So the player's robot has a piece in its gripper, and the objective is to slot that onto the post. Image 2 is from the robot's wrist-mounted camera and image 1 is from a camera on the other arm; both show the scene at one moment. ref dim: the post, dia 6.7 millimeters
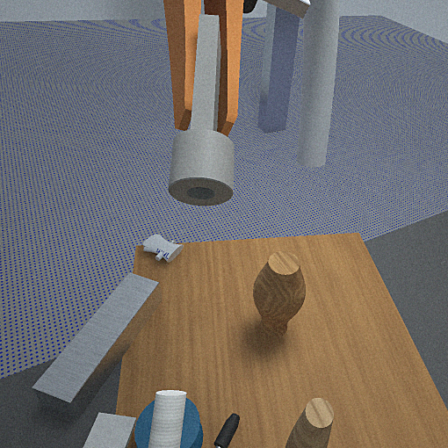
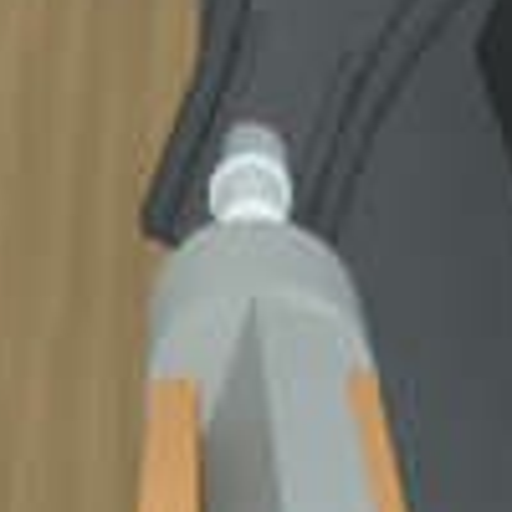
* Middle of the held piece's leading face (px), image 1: (201, 193)
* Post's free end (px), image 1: (171, 392)
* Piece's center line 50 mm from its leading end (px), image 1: (209, 48)
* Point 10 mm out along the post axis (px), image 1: (177, 346)
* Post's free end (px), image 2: (253, 235)
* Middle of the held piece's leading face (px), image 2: (253, 321)
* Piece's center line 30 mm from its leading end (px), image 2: (274, 489)
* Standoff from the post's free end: 47.4 mm
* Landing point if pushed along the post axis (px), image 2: (246, 221)
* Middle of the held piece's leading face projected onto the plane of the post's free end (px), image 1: (175, 393)
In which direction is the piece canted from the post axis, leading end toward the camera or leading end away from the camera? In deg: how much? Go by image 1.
Toward, 9°
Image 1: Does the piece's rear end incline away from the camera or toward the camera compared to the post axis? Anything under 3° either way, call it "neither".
Away
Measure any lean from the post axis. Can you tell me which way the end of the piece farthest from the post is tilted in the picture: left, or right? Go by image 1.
Left
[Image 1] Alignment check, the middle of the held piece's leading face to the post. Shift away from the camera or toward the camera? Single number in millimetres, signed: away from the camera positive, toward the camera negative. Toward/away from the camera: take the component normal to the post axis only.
1.1
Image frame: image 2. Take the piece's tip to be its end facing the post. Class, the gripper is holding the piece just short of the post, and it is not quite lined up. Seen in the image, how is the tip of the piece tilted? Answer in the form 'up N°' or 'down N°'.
up 9°
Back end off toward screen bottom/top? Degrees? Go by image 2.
Toward screen bottom, 9°
